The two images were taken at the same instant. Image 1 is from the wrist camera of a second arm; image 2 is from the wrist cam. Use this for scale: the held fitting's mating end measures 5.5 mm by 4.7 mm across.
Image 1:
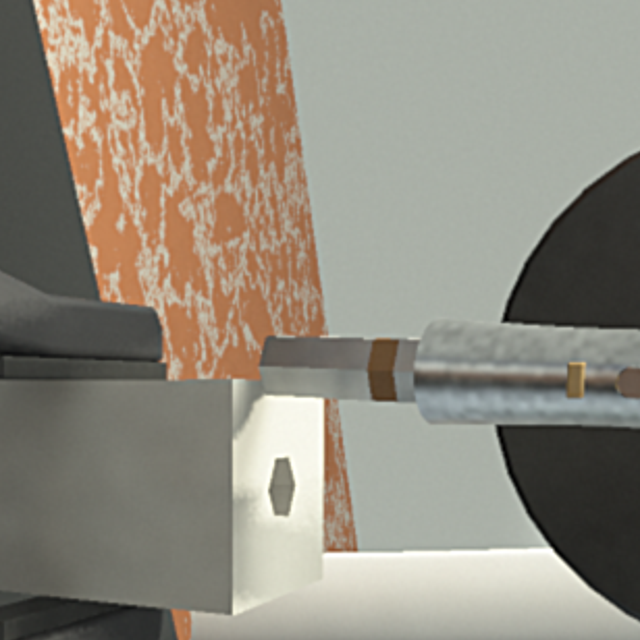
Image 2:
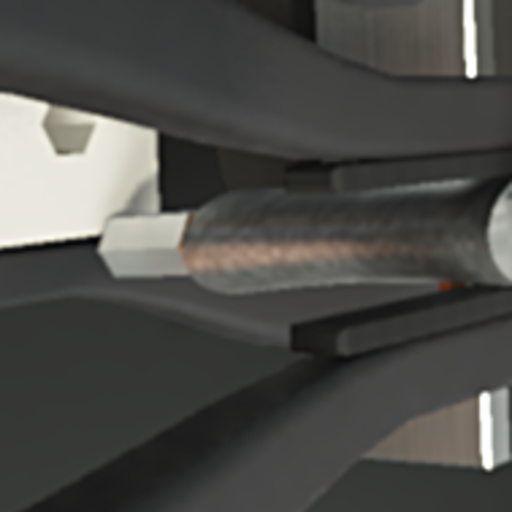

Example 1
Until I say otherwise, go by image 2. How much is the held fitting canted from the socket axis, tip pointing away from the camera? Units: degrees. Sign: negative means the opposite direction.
2
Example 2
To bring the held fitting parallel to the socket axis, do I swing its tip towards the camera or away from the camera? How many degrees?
Towards, 2 degrees
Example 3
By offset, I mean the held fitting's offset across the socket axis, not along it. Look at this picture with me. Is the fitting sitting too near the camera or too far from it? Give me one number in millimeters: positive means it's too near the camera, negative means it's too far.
-4.9 mm
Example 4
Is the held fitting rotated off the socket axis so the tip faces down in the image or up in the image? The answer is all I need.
Down
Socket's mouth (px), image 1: (282, 487)
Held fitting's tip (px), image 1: (271, 365)
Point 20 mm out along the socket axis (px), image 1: (528, 499)
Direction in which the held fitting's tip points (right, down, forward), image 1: [-0.89, -0.04, 0.45]
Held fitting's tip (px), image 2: (123, 245)
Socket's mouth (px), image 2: (69, 123)
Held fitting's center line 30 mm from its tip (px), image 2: (422, 232)
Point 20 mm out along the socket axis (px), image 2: (267, 115)
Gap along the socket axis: 0.9 mm
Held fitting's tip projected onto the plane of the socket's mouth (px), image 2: (115, 245)
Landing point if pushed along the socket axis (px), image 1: (260, 365)
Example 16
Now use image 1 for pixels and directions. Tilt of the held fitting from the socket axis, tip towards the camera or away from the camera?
Towards
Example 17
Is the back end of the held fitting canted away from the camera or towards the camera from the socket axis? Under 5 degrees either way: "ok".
ok
